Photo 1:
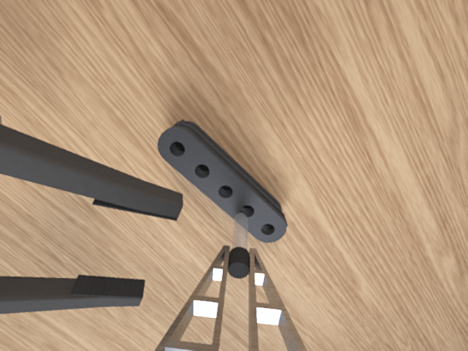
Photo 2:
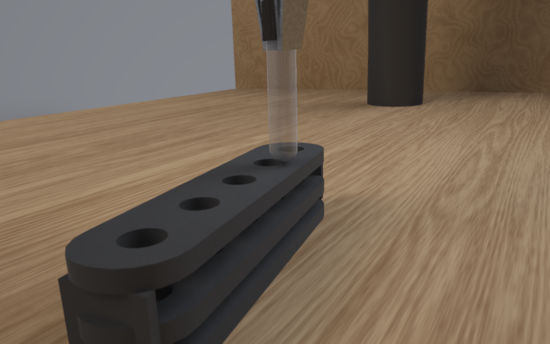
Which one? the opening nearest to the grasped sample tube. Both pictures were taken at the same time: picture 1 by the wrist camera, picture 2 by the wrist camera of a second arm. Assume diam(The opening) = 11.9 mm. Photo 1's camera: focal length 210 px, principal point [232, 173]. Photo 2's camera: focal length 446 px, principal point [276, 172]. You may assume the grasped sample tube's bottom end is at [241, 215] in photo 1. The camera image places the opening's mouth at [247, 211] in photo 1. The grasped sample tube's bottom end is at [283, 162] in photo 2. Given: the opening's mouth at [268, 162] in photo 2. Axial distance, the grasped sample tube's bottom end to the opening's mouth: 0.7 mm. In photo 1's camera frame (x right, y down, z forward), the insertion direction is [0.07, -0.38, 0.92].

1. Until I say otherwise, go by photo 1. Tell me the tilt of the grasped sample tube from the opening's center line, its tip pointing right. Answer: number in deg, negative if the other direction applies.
0
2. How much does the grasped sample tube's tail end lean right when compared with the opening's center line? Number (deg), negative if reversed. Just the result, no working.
0
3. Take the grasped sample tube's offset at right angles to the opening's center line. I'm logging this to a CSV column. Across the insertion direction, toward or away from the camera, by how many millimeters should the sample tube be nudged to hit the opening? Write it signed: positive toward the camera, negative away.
4
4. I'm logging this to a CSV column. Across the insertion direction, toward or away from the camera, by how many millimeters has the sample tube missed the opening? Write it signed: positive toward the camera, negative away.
-4
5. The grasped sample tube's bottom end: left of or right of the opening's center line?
Left
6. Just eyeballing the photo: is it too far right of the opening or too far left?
It's too far left.
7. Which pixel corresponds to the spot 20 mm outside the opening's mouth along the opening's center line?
[247, 225]
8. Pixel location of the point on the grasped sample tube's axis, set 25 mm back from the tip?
[240, 234]
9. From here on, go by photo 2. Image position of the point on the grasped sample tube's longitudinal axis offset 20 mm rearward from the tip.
[282, 109]
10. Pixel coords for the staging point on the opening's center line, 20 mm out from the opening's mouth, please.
[266, 111]
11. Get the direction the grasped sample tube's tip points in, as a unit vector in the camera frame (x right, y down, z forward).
[0.03, 0.97, 0.25]
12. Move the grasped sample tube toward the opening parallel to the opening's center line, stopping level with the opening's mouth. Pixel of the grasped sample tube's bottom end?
[283, 163]
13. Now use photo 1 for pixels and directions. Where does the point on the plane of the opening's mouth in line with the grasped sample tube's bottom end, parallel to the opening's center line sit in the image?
[241, 215]
